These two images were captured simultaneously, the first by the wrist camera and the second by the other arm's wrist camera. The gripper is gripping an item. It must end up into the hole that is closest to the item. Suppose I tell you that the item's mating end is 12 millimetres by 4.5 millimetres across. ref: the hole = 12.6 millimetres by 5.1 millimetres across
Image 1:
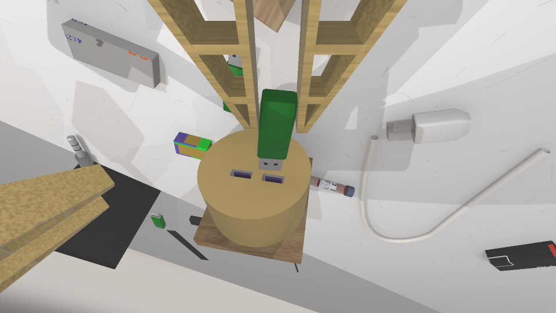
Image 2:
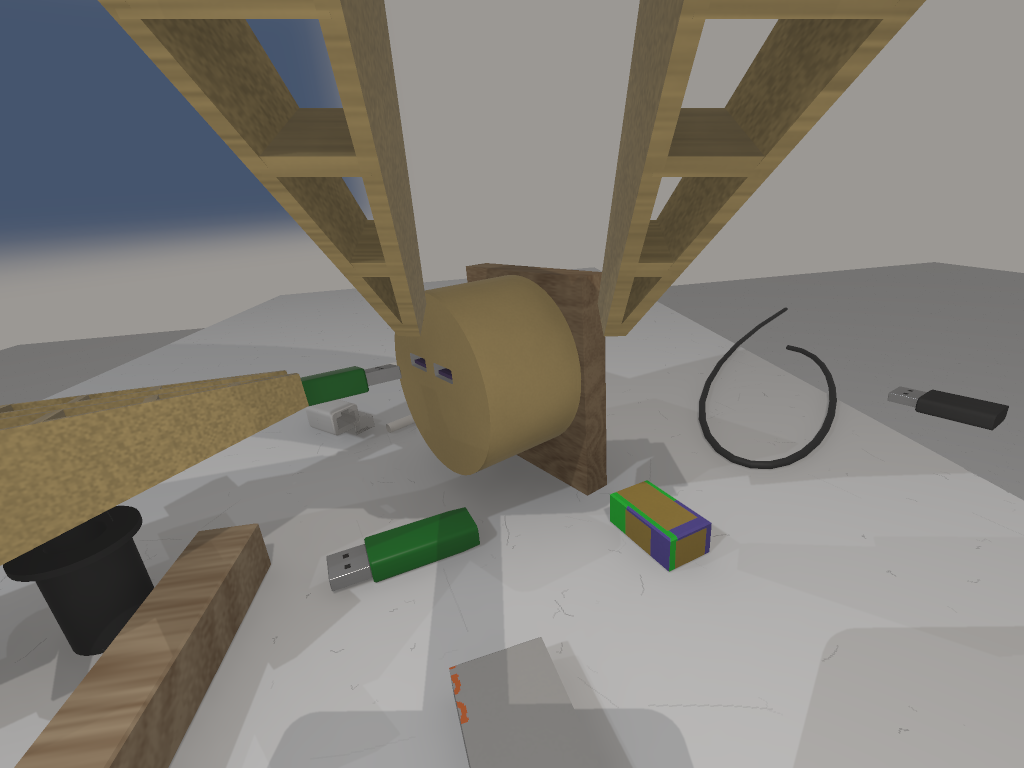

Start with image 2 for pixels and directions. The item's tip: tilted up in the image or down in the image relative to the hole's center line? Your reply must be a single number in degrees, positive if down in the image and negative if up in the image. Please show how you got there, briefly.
Tip at (396, 370)
20 mm back along its center line: (339, 383)
If it were straight, that would be at (340, 386)
The difference has a component of 2.7 px up in the image
At about 2.98 px/mm, that's 2.7 / 2.98 = 0.9 mm
Its back end leans asin(0.9 / 20) = 3° that way, so its tip points down in the image
Answer: 3
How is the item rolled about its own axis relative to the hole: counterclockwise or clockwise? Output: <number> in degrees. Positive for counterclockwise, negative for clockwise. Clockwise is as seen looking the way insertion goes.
10
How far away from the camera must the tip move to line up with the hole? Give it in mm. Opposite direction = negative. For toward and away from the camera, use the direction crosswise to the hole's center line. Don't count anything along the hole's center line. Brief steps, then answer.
Image 2: tip at (396, 370), hole at (418, 362)
Image 1: tip at (269, 167), hole at (273, 178)
Let g be the gap along the axis, d the offset away from image 2's camera, and s the offset downward in image 2
s ≈ 0.9 mm
In image 2 it looks 8.3 mm out along the axis: 0.92 g + 0.39 d = 8.3
In image 1 it looks -1.5 mm across the axis (right is positive): 0.99 d - 0.11 s = -1.5
Solving: g = 9.6 mm, d = -1.4 mm
Answer: 1.4
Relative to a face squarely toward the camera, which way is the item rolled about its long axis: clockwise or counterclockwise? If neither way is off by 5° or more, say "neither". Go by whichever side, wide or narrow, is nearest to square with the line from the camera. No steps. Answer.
Clockwise
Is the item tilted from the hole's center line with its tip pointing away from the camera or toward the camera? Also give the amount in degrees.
Toward, 6°
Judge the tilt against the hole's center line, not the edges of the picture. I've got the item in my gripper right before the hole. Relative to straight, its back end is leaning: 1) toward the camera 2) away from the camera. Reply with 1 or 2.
2
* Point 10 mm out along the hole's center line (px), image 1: (272, 167)
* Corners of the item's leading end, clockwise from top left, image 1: (259, 163), (280, 164), (280, 171), (258, 169)
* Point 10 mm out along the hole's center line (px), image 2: (393, 369)
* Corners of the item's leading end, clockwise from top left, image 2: (390, 363), (399, 365), (402, 378), (392, 375)
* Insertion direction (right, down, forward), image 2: [0.80, -0.27, 0.54]
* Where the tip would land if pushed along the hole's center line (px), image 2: (420, 364)
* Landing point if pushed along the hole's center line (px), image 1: (270, 177)
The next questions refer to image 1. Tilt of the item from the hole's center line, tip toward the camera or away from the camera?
Away
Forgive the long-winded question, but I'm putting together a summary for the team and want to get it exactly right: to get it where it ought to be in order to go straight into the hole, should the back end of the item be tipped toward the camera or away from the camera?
Away
